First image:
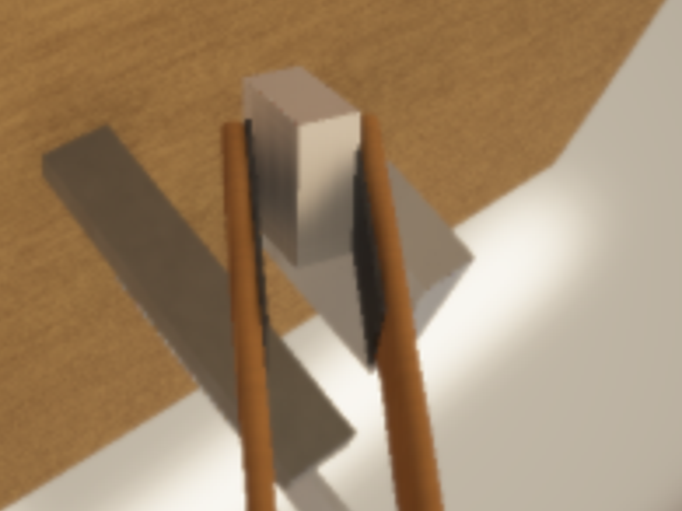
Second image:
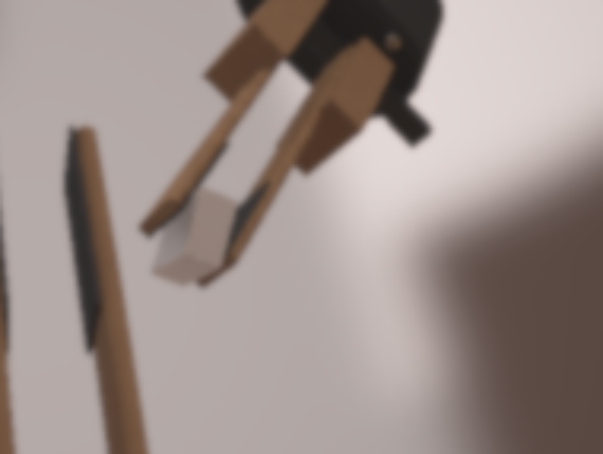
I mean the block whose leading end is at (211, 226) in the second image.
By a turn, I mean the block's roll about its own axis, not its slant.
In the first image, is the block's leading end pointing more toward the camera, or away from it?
toward

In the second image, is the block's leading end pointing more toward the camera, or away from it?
toward

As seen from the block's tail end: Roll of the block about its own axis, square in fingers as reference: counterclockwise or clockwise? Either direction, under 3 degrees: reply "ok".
clockwise

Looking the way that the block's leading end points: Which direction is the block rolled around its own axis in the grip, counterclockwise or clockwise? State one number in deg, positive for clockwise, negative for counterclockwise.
22.9
